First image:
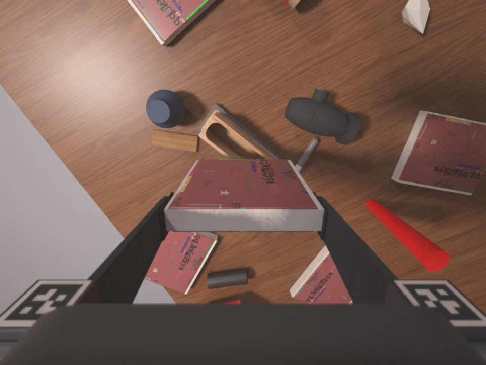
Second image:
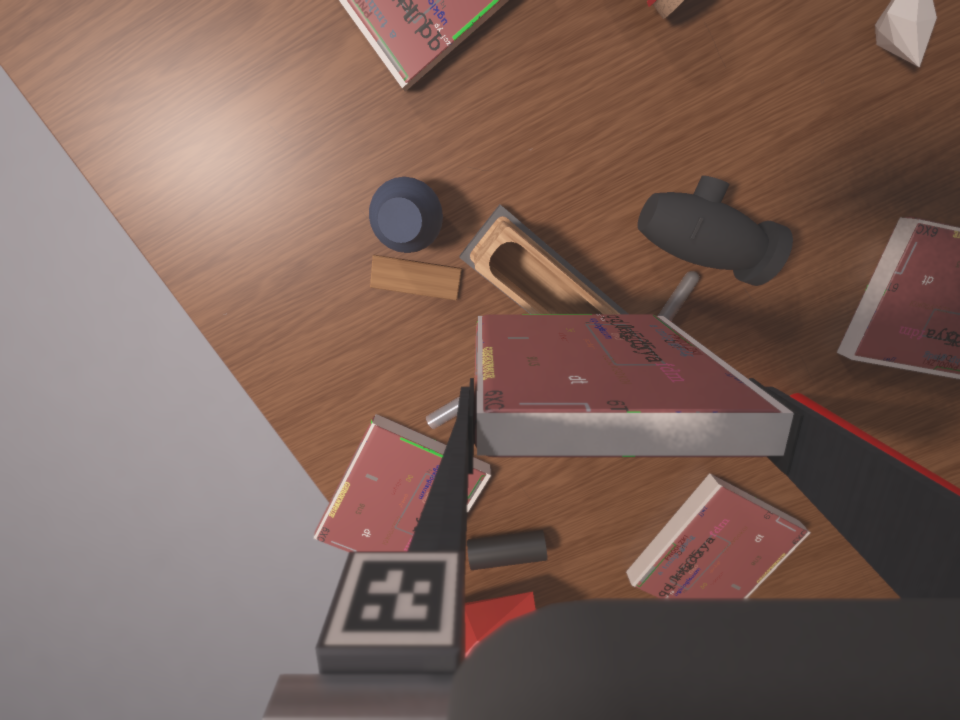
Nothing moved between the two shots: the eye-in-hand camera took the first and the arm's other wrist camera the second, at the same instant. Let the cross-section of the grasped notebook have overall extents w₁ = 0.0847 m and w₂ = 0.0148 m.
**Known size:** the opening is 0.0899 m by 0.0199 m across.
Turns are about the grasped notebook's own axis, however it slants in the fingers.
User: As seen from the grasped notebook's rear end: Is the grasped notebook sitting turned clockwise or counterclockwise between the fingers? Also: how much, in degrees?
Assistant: 0.0 degrees
